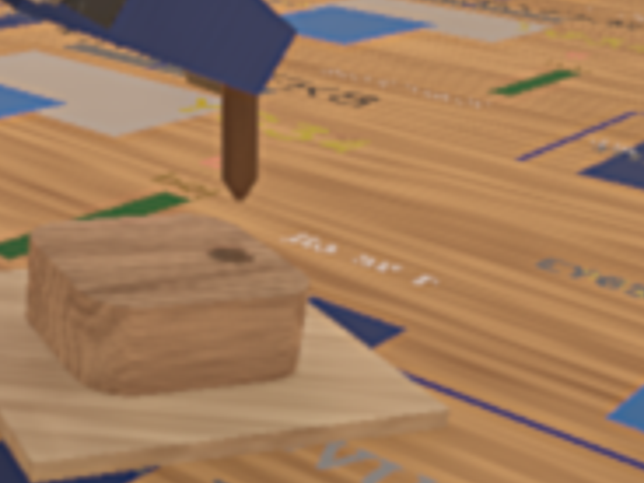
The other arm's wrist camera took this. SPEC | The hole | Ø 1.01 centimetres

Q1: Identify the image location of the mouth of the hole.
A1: (230, 254)
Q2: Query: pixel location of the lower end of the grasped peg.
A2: (239, 199)
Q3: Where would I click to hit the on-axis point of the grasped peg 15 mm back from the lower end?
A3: (240, 133)
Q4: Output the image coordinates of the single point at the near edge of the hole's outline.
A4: (229, 262)
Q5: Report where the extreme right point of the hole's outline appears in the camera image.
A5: (253, 256)
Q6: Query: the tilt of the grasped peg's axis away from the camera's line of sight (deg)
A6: 69
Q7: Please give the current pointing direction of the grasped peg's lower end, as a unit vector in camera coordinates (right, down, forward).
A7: [0.06, 0.93, 0.37]
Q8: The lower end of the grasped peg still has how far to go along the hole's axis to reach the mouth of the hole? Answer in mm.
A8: 12.0 mm
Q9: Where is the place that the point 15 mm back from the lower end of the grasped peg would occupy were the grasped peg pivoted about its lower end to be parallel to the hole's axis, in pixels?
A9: (247, 133)
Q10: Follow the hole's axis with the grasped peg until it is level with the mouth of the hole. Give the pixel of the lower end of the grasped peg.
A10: (233, 250)
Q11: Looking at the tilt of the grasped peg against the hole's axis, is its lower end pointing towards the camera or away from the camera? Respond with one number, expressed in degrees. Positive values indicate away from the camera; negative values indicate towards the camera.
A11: +3
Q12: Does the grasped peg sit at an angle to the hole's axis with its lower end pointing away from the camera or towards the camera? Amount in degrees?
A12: 3° away
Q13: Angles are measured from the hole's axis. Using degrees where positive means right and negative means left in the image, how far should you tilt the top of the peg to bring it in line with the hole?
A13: 6°
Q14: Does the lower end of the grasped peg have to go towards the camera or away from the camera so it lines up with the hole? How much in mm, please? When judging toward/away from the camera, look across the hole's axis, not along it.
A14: Can't tell exactly from this view: probably between 11.0 mm towards and 1.0 mm towards. I'd look again from closer, or from another side.
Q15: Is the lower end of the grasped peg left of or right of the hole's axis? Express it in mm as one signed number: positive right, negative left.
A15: +0.5
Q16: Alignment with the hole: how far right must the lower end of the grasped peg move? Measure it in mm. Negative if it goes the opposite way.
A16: -0.5
